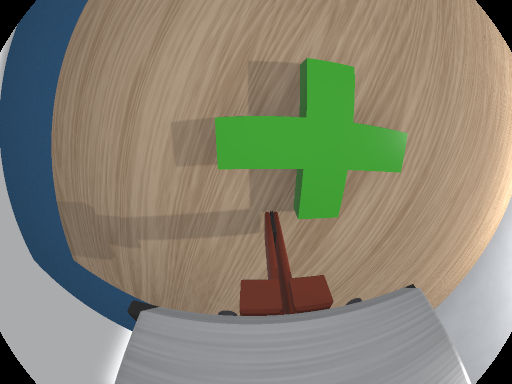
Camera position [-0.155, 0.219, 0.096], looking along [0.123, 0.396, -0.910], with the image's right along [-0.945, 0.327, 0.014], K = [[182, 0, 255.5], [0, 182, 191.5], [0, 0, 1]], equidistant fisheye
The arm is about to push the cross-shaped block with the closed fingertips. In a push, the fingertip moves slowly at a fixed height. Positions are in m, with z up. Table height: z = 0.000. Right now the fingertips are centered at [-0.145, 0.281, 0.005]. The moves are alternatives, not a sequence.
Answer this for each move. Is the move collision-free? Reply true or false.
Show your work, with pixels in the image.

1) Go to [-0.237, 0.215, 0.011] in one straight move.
Path of the gripper's tip: [270, 223] to [391, 76]
Height above the table: 0.005 m to 0.011 m
After 0.018 m, a finger hits the cross-shaped block at [300, 197].
Answer: false

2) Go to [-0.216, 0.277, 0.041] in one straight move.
Path of the gripper's tip: [270, 223] to [411, 210]
Height above the table: 0.005 m to 0.041 m
After 0.013 m, a finger hits the cross-shaped block at [299, 213].
Answer: false
